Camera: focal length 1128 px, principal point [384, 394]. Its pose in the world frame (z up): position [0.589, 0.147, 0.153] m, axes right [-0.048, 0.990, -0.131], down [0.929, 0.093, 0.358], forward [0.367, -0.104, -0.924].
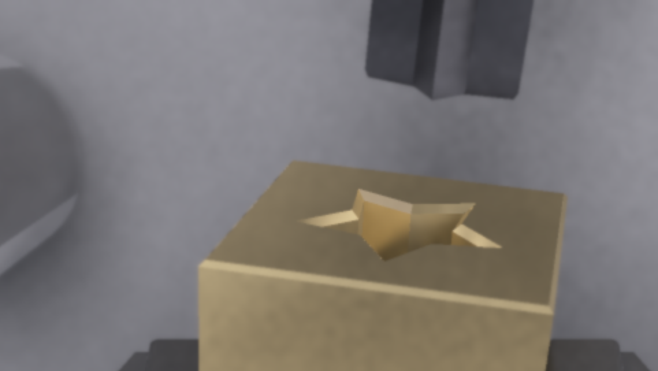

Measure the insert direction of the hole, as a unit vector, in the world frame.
[0.99, -0.04, -0.12]
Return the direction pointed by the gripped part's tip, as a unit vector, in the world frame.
[0.99, -0.08, -0.11]
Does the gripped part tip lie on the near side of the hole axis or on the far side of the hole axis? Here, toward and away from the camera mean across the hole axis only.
Near side
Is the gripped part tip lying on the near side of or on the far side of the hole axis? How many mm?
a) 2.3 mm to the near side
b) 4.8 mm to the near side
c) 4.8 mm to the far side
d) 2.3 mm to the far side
a
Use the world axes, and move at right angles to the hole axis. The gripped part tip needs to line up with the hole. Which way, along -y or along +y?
-y
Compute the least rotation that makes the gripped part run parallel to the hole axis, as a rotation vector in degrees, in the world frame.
[0, 1, 2]
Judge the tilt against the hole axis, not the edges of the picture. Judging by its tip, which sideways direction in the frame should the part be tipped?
Right
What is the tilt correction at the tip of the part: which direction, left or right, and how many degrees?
Right, 2°
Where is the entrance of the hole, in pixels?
[403, 223]
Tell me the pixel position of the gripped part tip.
[443, 83]
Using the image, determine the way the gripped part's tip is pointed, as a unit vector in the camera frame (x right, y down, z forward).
[-0.11, 0.87, 0.47]
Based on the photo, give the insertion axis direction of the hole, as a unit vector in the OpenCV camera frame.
[-0.07, 0.88, 0.48]
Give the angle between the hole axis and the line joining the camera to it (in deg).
70°
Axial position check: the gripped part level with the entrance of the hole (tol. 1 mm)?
No
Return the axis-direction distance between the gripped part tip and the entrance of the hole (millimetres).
11.5 mm
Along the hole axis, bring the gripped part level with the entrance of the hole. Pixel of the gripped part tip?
[429, 235]
